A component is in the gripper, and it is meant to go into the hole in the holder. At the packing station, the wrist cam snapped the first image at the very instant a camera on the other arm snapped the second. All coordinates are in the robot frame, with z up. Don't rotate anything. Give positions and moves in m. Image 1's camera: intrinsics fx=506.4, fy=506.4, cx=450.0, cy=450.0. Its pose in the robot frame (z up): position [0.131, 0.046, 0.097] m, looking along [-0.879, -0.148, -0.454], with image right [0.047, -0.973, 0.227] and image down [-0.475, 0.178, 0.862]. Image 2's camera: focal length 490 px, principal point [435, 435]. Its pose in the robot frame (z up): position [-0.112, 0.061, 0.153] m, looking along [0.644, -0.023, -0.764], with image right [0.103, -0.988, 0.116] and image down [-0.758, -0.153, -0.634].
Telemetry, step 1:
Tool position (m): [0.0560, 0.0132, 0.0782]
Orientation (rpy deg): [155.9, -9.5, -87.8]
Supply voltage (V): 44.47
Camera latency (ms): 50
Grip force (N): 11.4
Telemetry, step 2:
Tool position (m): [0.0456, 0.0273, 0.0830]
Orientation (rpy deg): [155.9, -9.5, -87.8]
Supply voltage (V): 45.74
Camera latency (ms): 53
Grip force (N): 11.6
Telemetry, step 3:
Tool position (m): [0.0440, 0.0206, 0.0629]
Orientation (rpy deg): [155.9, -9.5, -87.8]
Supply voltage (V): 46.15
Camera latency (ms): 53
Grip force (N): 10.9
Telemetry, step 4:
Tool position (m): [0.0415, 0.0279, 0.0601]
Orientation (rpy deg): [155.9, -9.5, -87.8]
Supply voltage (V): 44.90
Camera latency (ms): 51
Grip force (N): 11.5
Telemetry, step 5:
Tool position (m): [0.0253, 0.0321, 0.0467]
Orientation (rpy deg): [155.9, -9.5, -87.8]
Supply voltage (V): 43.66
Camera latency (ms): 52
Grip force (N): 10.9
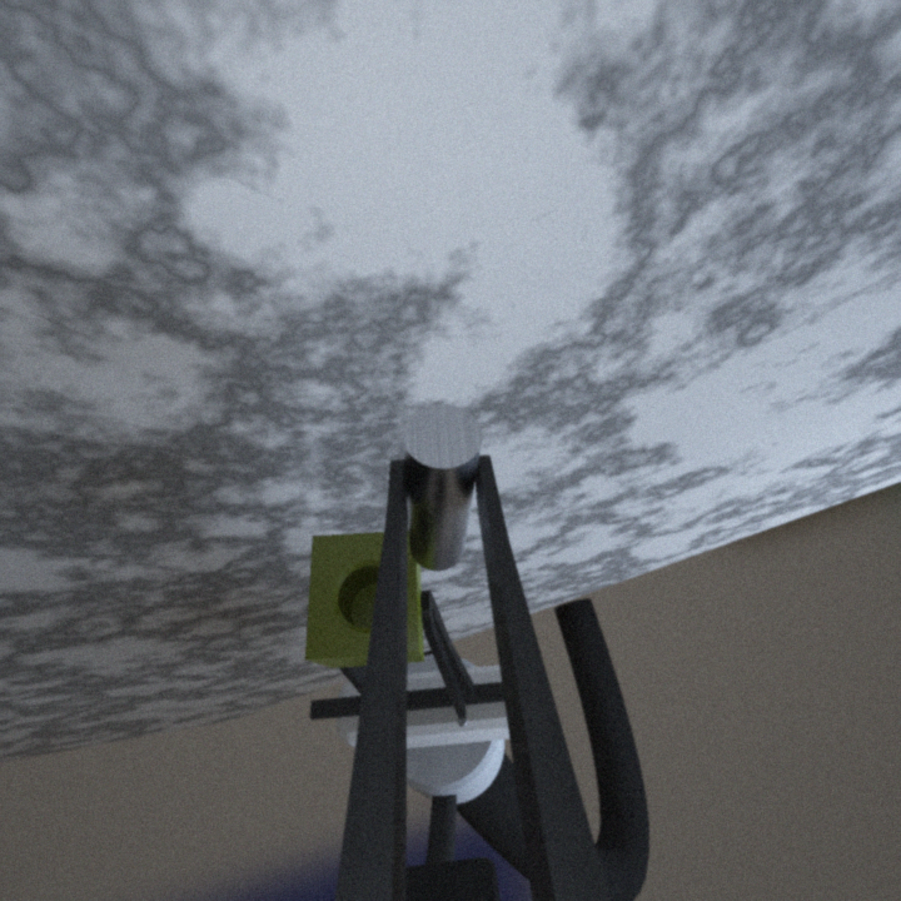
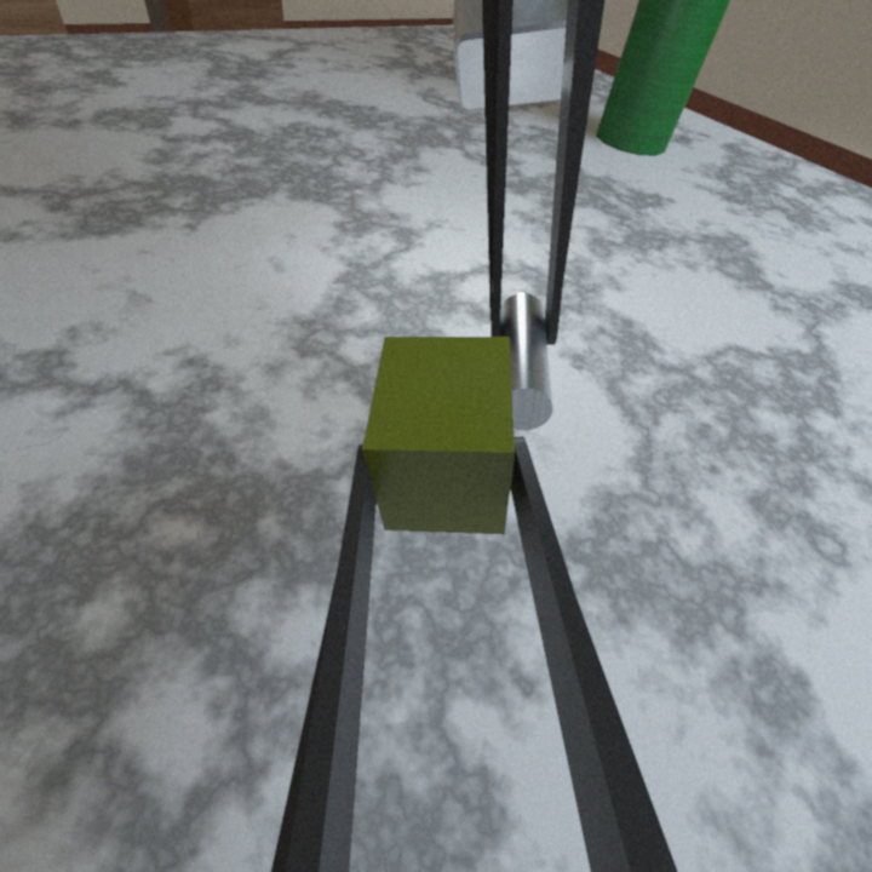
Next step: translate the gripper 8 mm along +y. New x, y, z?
[0.0253, 0.0401, 0.0467]

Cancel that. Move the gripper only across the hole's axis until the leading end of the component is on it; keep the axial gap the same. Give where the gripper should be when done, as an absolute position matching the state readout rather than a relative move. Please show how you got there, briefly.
Now at [0.0253, 0.0321, 0.0467]
Move by [-0.0011, 0.0220, 0.0094]
x: 0.0253 - 0.0011 = 0.0242
y: 0.0321 + 0.0220 = 0.0541
z: 0.0467 + 0.0094 = 0.0561
Final answer: [0.0242, 0.0541, 0.0561]

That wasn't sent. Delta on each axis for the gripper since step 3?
[-0.0187, 0.0115, -0.0162]
